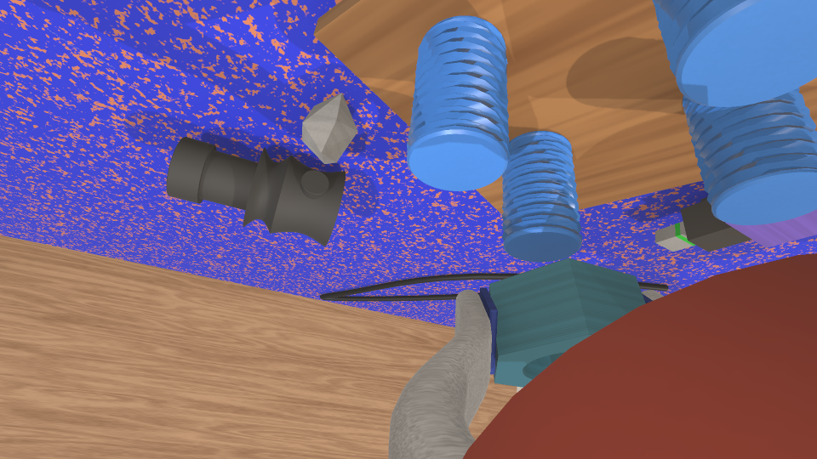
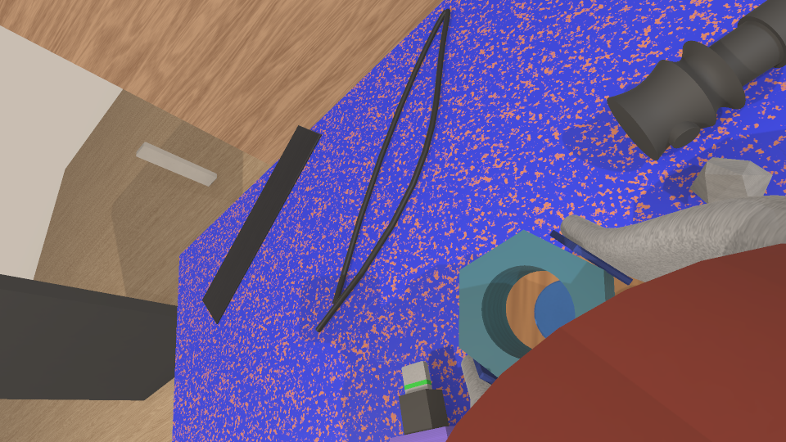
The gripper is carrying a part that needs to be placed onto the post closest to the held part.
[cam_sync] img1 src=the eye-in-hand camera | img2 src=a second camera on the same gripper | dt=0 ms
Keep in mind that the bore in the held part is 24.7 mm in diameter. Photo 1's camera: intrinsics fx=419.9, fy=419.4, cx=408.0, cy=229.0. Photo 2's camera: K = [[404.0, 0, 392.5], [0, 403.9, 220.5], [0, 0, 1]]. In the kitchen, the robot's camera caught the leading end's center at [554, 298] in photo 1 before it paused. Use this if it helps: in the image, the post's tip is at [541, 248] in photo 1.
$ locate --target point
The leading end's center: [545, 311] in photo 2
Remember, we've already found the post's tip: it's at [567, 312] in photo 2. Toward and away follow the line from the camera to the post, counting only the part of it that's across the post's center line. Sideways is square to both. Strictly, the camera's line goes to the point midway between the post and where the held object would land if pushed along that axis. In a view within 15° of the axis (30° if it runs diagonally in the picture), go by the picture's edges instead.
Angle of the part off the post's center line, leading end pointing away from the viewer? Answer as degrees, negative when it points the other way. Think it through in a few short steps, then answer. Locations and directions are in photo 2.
Leading end at [545, 311]
20 mm back along its center line: [525, 311]
If it were straight, that would be at [520, 298]
The difference has a component of 10.6 px toward the viewer
At about 3.65 px/mm, that's 10.6 / 3.65 = 2.9 mm
Its rear end leans asin(2.9 / 20) = 8° that way, so its leading end points away from the viewer
So: 8
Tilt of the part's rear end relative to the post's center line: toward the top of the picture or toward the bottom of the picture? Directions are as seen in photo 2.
Down
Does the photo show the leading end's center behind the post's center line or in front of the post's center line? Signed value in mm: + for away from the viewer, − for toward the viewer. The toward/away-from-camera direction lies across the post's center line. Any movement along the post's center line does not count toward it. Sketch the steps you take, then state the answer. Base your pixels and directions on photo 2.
Photo 2: leading end at [545, 311], post at [567, 312]
Photo 1: leading end at [554, 298], post at [541, 248]
Let g be the gap along the axis, d the offset away from photo 2's camera, and s the offset downward in photo 2
s ≈ 2.9 mm
In photo 2 it looks 5.6 mm out along the axis: 0.31 g + 0.95 d - 0.03 s = 5.6
In photo 1 it looks 14.8 mm out along the axis: 0.9 g + 0.42 d + 0.04 s = 14.8
Solving: g = 16.0 mm, d = 0.8 mm
So: 0.8
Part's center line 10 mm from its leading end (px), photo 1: [561, 330]
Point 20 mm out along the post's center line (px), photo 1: [545, 311]
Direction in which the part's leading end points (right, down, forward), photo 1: [0.01, -0.80, 0.60]
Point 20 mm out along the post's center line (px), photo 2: [547, 301]
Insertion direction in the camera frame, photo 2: [0.61, 0.33, 0.72]
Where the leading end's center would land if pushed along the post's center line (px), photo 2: [561, 319]
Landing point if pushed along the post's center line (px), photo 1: [551, 249]
